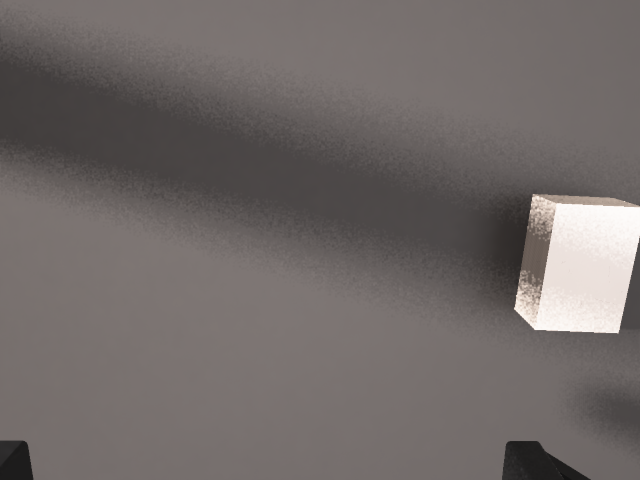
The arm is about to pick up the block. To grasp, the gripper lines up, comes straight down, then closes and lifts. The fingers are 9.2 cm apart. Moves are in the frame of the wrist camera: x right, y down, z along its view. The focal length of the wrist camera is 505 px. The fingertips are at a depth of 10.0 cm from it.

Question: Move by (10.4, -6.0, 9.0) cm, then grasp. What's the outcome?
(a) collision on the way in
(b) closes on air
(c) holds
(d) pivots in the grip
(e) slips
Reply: c
